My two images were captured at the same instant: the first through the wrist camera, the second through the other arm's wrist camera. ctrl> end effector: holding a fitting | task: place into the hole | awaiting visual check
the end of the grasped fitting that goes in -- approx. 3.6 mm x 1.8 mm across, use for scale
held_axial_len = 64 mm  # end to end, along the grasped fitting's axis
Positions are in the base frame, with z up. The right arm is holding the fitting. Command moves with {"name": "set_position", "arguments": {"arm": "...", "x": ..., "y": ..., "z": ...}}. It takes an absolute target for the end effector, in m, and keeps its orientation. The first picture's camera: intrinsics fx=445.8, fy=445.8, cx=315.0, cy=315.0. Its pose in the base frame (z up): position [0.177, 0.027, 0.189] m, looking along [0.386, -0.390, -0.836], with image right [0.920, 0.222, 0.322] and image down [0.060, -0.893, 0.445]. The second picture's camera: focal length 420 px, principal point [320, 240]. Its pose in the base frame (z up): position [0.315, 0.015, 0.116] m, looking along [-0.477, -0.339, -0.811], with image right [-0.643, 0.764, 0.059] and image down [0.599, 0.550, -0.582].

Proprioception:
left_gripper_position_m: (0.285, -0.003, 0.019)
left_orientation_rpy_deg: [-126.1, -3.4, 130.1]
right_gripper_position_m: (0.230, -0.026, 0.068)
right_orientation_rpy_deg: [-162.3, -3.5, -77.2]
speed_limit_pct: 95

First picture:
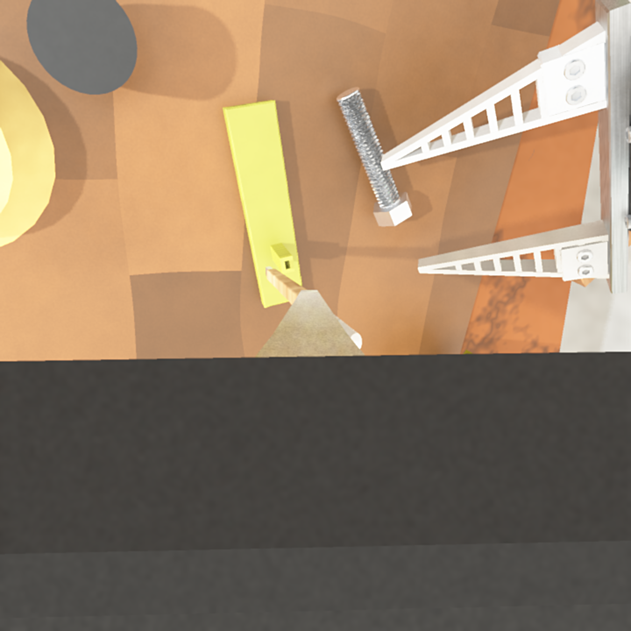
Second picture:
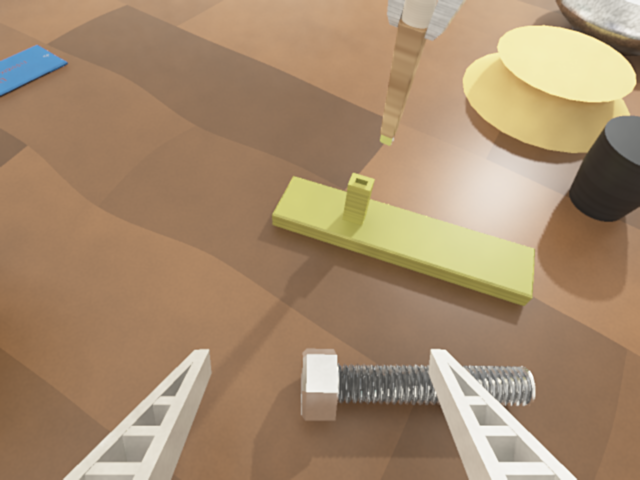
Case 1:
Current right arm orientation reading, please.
[-162.3, -3.5, -77.2]
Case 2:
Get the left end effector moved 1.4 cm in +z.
{"name": "set_position", "arguments": {"arm": "left", "x": 0.285, "y": -0.003, "z": 0.033}}
